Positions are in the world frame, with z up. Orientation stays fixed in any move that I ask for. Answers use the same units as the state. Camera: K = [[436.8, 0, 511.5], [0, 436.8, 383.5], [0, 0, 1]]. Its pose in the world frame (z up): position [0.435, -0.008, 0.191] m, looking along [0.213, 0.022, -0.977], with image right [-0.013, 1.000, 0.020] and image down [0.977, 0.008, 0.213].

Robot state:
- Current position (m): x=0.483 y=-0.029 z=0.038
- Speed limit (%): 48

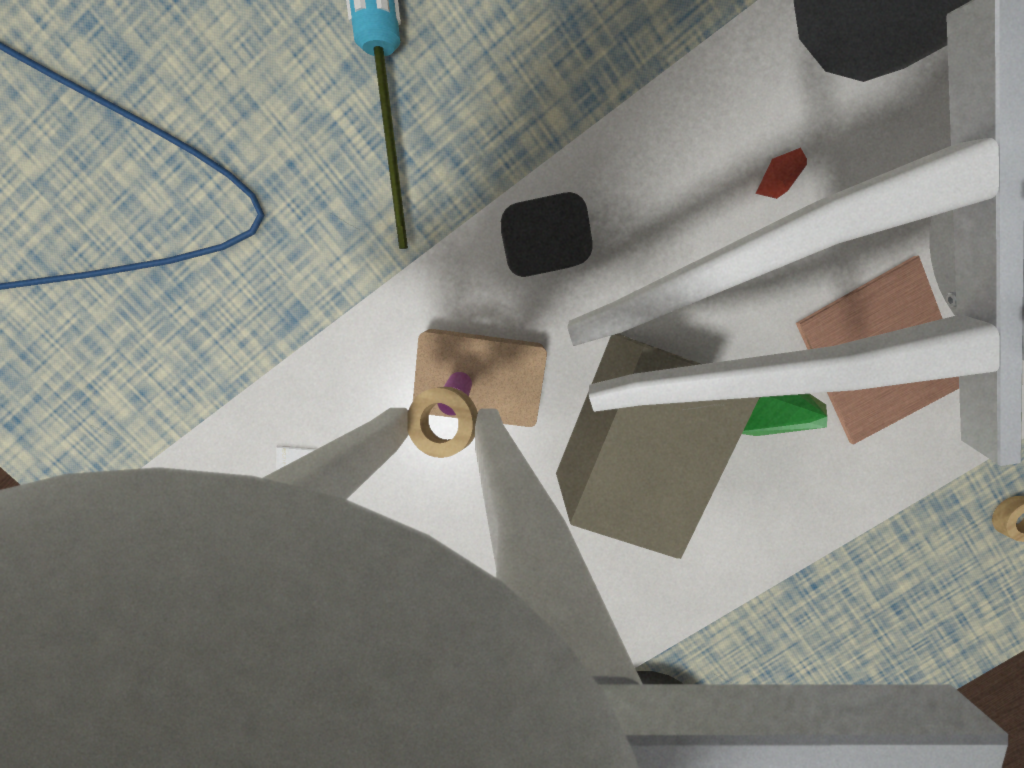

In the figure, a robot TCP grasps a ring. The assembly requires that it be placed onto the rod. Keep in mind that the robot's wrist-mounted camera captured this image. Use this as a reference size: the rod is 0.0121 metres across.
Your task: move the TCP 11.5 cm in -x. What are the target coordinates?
x=0.368 y=-0.029 z=0.038

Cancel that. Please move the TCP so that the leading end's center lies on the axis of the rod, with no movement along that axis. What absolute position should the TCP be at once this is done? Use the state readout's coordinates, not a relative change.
x=0.481 y=-0.029 z=0.038
